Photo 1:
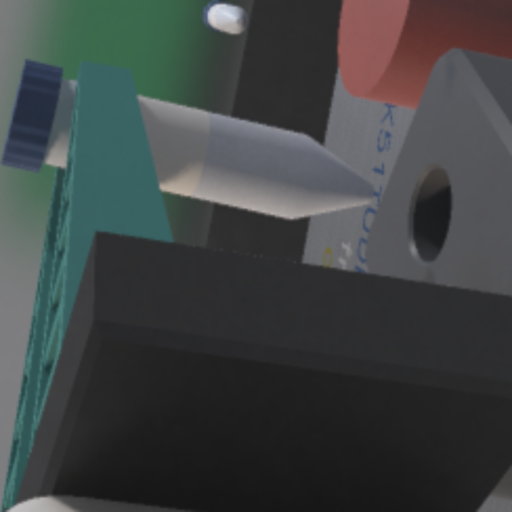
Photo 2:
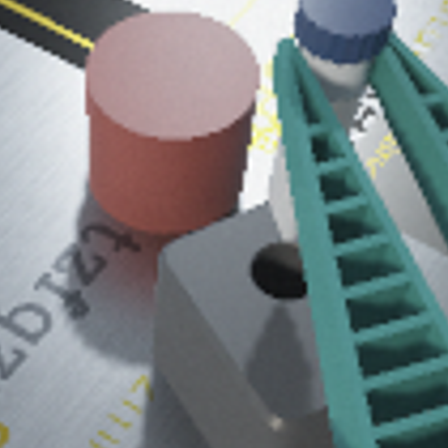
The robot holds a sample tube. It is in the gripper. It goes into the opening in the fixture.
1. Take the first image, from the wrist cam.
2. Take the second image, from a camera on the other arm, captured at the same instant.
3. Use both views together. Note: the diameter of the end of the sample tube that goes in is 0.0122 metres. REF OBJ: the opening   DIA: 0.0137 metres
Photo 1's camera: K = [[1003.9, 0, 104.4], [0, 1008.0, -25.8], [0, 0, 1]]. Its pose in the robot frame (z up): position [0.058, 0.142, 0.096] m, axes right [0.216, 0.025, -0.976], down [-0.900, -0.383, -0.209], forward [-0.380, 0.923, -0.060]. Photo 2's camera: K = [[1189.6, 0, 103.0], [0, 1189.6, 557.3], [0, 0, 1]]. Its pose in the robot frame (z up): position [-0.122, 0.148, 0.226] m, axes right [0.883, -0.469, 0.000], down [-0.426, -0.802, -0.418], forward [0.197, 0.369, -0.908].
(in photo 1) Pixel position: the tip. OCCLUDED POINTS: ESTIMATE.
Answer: (369, 193)

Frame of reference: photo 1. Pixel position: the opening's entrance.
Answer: (428, 213)

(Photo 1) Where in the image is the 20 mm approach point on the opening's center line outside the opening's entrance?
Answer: (296, 186)

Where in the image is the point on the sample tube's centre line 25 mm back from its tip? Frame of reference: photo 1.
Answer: (205, 155)

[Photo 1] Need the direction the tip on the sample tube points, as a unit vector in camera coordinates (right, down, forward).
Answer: [0.97, 0.23, 0.07]

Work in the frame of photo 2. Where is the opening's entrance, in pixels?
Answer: (286, 271)

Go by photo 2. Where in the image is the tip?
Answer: (289, 235)

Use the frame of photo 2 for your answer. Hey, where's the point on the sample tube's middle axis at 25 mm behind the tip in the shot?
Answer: (313, 139)

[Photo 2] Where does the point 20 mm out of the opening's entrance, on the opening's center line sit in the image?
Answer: (301, 202)

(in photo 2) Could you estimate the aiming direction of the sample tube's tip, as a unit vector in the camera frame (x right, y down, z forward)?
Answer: [-0.03, 0.43, 0.90]

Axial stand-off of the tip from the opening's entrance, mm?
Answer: 8.7 mm

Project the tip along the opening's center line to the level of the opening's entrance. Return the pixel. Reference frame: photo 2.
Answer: (283, 264)

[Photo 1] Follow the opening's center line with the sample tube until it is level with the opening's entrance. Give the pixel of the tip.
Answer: (426, 204)

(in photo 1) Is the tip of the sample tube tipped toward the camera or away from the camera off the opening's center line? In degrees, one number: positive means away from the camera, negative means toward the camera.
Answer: 1.0

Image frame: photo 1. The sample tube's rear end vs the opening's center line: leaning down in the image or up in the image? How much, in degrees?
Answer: 1.3° up

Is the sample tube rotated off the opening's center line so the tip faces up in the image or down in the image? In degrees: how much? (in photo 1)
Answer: 1.3° down

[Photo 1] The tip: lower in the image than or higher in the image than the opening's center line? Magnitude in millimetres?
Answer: 1.2 mm higher

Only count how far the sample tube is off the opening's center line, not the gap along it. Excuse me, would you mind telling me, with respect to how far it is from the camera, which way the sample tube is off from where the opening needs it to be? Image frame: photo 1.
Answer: Too far from the camera

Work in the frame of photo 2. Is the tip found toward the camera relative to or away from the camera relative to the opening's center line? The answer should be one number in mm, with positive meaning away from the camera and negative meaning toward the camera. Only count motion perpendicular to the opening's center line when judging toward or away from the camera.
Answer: 1.5

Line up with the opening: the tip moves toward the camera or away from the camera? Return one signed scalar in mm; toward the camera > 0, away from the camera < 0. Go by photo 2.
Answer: 1.5
